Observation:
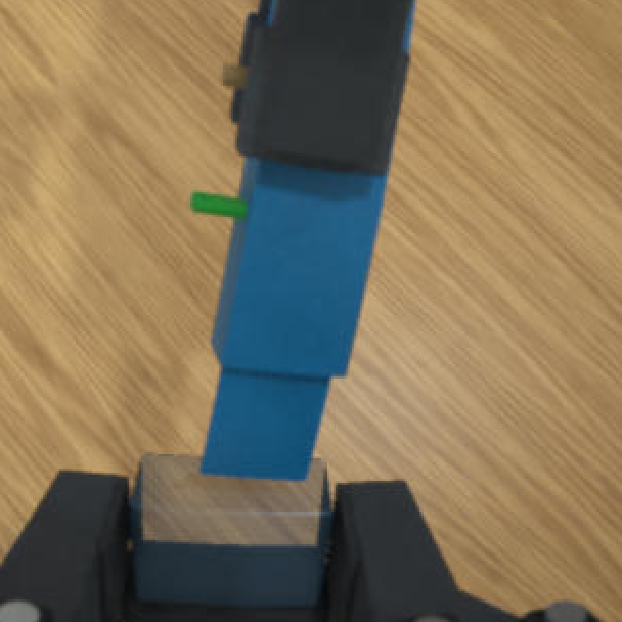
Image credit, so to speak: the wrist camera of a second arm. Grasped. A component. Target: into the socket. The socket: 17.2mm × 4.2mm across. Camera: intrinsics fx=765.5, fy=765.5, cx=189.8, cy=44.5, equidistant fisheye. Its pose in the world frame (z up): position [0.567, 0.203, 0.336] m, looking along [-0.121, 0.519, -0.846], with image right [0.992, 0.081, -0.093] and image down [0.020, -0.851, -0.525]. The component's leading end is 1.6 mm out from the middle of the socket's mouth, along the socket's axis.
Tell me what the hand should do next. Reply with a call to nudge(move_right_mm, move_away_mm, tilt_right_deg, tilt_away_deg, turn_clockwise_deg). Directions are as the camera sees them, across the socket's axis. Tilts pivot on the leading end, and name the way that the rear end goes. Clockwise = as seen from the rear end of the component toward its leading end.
nudge(-2.5, -0.2, -9, -8, 10)

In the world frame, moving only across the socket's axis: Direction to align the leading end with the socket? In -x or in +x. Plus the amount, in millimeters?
-x, 2.5 mm

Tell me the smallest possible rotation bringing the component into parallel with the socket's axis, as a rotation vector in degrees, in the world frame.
[8, -5, 7]

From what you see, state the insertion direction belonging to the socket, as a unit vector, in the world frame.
[0.00, -0.82, -0.57]
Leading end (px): (251, 473)
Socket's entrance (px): (232, 482)
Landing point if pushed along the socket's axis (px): (250, 482)
